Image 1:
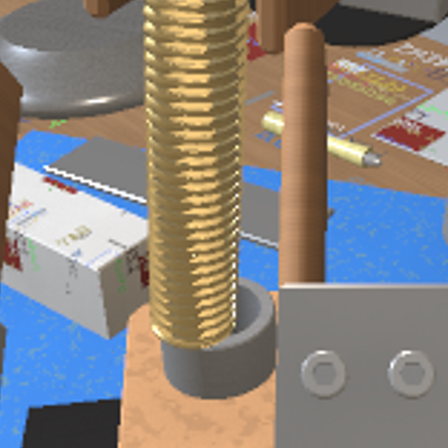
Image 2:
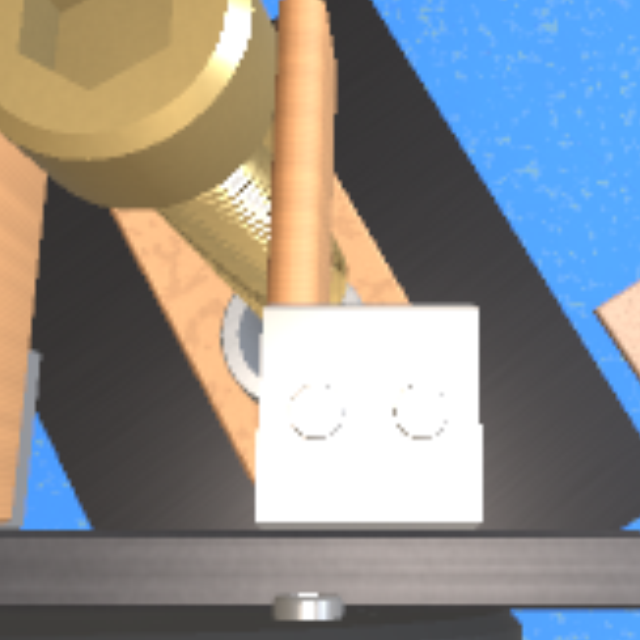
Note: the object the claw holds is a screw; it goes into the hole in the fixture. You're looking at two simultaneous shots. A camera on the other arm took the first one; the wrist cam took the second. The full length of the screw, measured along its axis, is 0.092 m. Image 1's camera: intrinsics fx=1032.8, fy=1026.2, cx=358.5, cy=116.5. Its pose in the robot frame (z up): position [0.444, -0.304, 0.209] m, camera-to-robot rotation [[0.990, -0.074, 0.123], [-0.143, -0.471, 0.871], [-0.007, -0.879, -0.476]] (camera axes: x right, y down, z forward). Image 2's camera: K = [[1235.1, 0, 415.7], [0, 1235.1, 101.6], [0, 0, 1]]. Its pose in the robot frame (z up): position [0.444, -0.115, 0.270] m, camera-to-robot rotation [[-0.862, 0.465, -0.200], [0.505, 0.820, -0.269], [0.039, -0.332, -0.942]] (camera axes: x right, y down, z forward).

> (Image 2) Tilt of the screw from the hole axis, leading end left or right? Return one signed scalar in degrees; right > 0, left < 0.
+7
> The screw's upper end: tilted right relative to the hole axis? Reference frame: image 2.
no
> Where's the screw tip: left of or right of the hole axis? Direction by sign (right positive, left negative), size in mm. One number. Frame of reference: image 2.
+0.4
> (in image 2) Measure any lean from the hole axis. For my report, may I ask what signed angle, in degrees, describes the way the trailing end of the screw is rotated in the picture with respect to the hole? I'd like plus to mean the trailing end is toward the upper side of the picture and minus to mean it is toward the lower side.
+2°
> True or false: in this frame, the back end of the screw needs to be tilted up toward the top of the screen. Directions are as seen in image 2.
False
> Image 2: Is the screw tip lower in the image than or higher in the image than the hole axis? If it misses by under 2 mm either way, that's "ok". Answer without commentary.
higher
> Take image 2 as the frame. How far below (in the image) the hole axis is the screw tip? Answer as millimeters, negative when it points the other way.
-7.4
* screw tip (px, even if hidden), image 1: [193, 320]
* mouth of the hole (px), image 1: [216, 309]
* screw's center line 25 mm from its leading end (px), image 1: [194, 214]
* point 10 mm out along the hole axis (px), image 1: [212, 267]
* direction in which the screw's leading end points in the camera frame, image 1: [-0.09, 0.83, 0.55]
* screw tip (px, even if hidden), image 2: [297, 279]
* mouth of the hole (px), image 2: [294, 332]
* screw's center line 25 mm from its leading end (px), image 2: [264, 234]
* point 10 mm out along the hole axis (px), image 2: [290, 321]
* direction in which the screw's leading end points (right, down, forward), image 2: [0.09, 0.37, 0.92]
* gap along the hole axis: 2.9 mm
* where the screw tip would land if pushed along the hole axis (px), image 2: [298, 283]
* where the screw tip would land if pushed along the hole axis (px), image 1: [195, 332]
